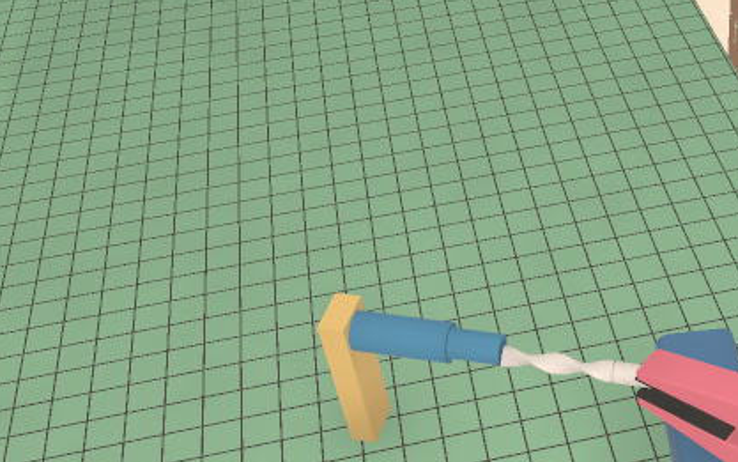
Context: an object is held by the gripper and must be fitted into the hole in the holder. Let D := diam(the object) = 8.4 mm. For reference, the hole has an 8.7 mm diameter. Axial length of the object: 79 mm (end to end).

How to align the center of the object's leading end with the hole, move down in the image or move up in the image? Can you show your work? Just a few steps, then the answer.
Leading end at [503, 355], hole at [502, 349]
Gap along the axis ≈ 0.2 mm
Pushed straight in, it lands at [502, 355]
Its miss has a component of 5.7 px down in the image
Scale that way ≈ 2.59 px/mm
Offset = 5.7 / 2.59 = 2.2 mm
=> up
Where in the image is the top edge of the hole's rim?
[504, 338]
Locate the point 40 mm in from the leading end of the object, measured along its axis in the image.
[603, 370]
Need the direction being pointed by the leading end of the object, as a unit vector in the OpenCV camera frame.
[-0.96, -0.12, 0.24]
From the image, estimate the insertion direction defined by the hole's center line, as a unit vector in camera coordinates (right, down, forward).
[-0.97, -0.11, 0.21]
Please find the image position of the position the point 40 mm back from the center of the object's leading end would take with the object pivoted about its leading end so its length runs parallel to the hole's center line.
[604, 369]
